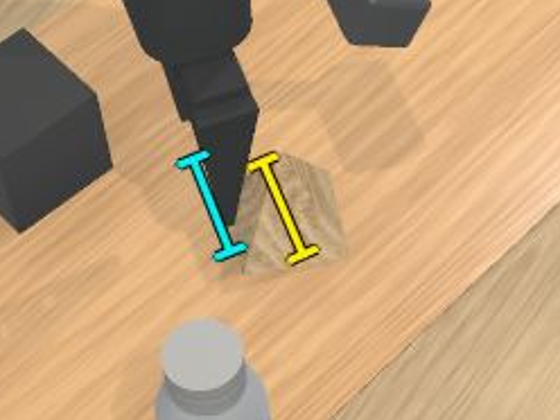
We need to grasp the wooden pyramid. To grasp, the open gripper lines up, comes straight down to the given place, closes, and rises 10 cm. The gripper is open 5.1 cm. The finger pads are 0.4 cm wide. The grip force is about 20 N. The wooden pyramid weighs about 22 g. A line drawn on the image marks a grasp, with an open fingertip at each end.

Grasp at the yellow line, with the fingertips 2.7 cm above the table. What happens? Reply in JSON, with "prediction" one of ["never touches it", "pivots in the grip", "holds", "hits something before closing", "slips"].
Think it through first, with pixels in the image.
Open fingertips: [262, 161] and [303, 254]
Way in: clear.
The fingers overlap it by 2.0 cm from their tips.
Width at the pads: 2.2 cm
Once gripped, the pads press on it about 25° from head-on.
Weight: about 22 g
Center of mass: [285, 205], 0.4 cm horizontally from the middle of where it's gripped
The pads can hold that.
Answer: {"prediction": "holds"}
